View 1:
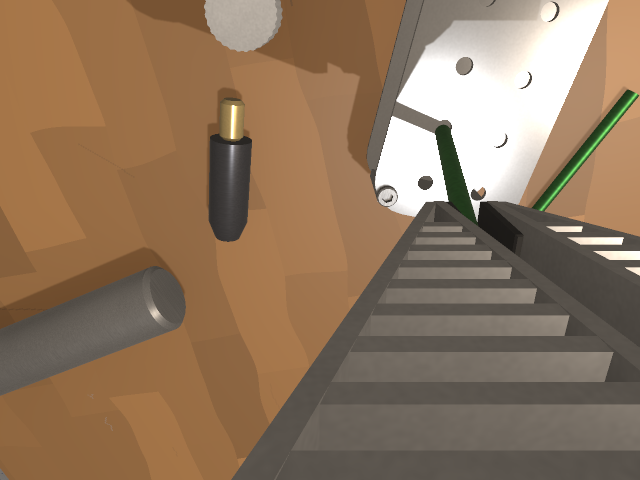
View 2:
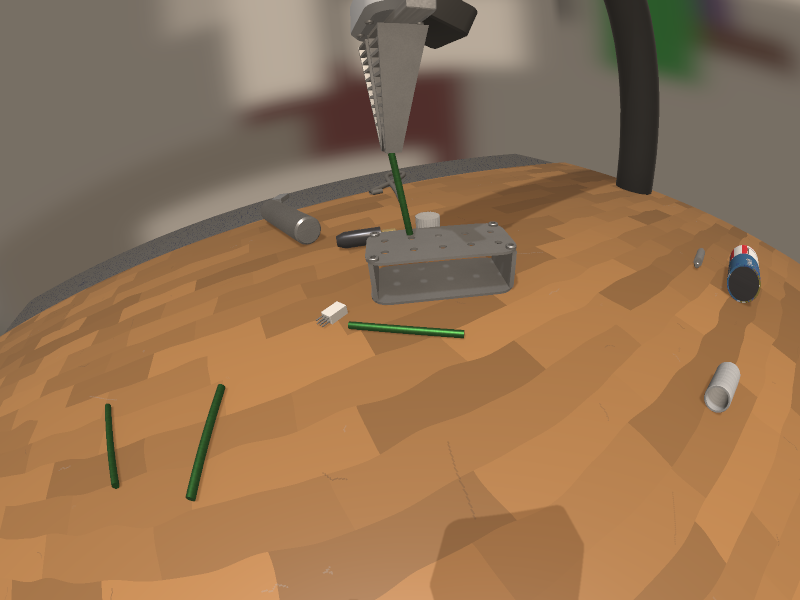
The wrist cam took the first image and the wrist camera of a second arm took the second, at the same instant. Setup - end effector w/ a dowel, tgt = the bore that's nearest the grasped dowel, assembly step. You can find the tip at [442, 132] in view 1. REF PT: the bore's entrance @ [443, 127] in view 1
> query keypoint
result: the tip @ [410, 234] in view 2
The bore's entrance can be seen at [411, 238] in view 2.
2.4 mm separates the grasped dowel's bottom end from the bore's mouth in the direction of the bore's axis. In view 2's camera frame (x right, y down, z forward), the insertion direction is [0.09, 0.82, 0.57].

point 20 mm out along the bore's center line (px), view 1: [462, 145]
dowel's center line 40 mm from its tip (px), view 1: [456, 189]
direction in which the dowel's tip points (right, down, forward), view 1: [0.15, -0.53, 0.84]
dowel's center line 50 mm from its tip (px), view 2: [393, 161]
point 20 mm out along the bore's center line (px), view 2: [409, 209]
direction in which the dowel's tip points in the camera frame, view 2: [0.22, 0.86, 0.46]
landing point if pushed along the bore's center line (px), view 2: [410, 237]
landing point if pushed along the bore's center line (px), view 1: [440, 130]

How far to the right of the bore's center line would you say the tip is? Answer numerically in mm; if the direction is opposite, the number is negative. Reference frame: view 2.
-0.9

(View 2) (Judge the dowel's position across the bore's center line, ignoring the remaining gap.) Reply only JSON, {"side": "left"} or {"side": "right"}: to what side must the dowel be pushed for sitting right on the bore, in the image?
{"side": "right"}

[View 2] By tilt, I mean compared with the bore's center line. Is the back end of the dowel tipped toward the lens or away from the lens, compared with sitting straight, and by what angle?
Away from the lens, 6.8°

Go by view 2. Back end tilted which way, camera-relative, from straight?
Away from the camera.

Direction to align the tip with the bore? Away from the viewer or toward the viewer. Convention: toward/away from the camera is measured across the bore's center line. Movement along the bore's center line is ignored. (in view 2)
toward

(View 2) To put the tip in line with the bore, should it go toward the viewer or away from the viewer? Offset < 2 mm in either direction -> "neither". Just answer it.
neither

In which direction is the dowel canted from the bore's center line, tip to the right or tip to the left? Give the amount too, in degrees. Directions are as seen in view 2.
right, 7.3°

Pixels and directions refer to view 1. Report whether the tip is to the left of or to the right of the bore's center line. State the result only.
left

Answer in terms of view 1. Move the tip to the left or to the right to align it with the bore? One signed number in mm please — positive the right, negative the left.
0.8

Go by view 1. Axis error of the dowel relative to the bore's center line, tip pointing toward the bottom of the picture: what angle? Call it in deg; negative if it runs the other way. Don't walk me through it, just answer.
-5.4

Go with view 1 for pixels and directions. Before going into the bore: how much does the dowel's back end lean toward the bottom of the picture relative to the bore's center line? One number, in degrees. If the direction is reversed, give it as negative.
5.4
